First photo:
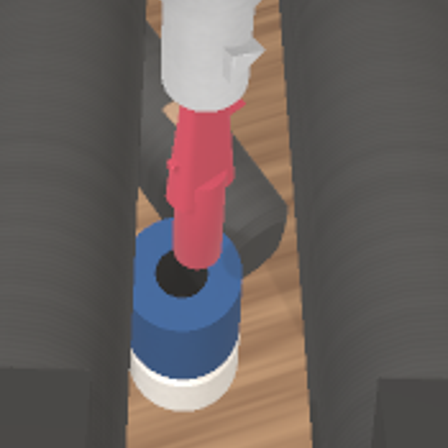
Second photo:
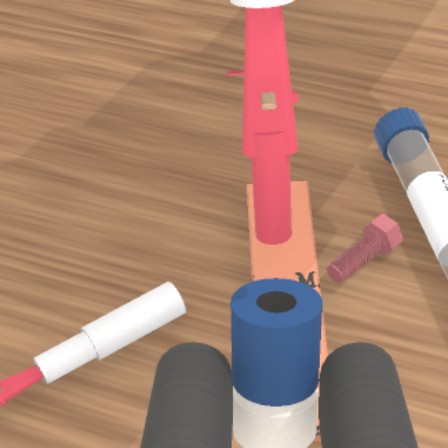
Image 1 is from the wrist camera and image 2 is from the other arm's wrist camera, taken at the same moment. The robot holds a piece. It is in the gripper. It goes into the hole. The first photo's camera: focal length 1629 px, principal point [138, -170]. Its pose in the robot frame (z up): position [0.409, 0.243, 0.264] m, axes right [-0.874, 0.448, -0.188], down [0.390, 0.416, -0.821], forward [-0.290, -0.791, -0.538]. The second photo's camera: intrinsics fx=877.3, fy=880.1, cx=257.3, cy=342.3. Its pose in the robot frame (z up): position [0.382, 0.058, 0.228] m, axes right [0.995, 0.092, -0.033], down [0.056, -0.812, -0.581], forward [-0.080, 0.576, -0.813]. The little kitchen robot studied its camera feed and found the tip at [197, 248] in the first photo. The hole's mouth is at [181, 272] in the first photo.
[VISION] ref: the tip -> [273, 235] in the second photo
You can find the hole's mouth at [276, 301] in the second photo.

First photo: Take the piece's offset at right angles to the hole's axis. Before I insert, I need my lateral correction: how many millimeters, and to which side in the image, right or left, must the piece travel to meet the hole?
1.6 mm, left

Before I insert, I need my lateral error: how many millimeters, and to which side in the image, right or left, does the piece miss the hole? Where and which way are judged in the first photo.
1.6 mm, right

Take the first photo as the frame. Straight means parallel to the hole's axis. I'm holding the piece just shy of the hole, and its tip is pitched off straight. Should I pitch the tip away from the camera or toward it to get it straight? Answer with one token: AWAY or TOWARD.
AWAY

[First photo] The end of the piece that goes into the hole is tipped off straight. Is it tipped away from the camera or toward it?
toward

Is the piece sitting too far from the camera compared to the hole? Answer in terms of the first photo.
No

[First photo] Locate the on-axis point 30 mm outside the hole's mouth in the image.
[179, 128]

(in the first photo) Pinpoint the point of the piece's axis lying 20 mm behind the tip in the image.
[202, 138]

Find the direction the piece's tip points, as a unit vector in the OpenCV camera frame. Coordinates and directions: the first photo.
[0.00, 0.68, 0.74]

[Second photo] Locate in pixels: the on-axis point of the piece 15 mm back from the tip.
[269, 127]

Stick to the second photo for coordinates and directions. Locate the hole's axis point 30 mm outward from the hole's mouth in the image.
[279, 81]

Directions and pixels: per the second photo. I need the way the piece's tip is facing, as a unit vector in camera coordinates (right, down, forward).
[0.05, 0.80, 0.60]

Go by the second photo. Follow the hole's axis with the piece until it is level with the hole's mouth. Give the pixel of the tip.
[273, 293]

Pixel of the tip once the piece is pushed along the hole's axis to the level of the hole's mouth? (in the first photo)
[197, 286]
